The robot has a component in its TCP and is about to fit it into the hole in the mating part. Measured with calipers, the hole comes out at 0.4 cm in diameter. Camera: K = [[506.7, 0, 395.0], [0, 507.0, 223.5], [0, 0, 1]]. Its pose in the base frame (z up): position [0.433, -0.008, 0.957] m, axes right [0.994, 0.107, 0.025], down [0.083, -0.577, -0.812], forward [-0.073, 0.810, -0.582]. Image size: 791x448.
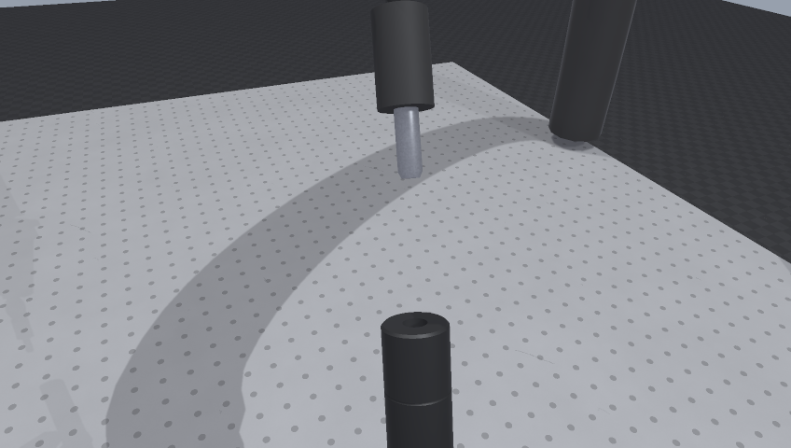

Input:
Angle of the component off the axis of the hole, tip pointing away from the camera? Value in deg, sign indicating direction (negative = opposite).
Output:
-6
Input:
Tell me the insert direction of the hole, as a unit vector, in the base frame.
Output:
[0.12, -0.43, -0.90]
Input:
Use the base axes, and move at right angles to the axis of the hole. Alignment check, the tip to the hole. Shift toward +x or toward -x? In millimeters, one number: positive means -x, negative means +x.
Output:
0.6
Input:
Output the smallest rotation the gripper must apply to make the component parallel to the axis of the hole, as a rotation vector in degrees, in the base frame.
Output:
[6, 2, 0]
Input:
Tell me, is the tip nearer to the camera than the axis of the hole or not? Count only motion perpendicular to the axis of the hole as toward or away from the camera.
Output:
yes
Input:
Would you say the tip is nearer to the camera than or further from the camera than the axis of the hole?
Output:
nearer
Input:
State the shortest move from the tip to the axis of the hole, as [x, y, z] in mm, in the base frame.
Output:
[-0.6, 3.9, -2.0]
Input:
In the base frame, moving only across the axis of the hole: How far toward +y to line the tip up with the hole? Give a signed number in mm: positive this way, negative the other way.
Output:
3.9
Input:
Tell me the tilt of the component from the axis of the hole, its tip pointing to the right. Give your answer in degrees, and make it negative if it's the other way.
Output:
2
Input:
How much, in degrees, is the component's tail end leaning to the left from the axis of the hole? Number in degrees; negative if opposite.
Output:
2
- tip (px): (410, 178)
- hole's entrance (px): (415, 322)
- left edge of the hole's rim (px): (402, 323)
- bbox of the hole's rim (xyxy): [402, 318, 427, 327]
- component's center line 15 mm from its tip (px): (403, 70)
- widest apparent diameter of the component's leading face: 18 px
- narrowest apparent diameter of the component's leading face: 0 px
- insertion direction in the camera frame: [0.05, 0.99, 0.16]
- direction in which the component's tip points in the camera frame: [0.07, 1.00, 0.07]
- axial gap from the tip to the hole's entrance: 23.1 mm
